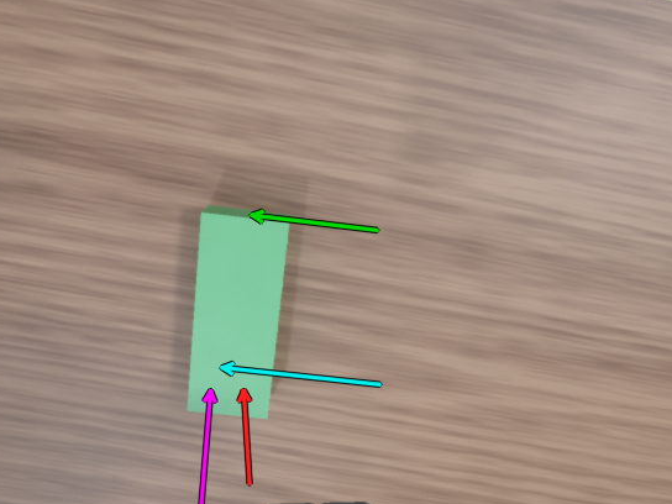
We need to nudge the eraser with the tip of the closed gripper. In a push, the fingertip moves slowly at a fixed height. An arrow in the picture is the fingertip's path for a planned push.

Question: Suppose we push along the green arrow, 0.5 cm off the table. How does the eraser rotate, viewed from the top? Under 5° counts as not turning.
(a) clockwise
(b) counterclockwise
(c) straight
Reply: b

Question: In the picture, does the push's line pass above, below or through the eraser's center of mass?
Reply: Above it

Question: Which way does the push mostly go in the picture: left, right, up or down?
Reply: left

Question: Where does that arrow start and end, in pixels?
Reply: From [377, 230] to [252, 215]
